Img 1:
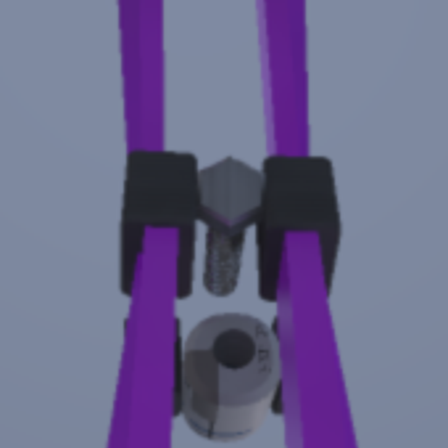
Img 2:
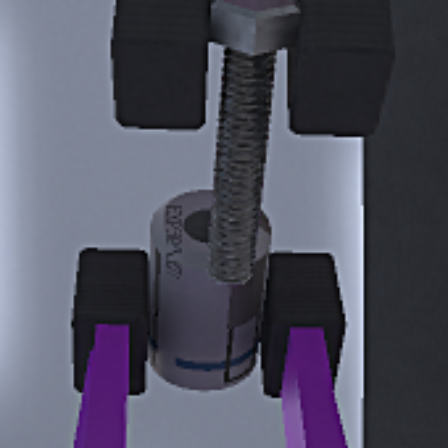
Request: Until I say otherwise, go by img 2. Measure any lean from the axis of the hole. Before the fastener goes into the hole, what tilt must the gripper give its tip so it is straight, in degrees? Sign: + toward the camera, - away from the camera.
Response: -3°
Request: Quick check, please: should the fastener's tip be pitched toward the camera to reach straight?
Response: No
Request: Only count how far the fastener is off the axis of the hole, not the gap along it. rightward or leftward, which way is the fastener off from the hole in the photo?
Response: rightward
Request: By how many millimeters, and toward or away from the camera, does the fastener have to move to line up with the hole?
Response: 11.3 mm away from the camera.
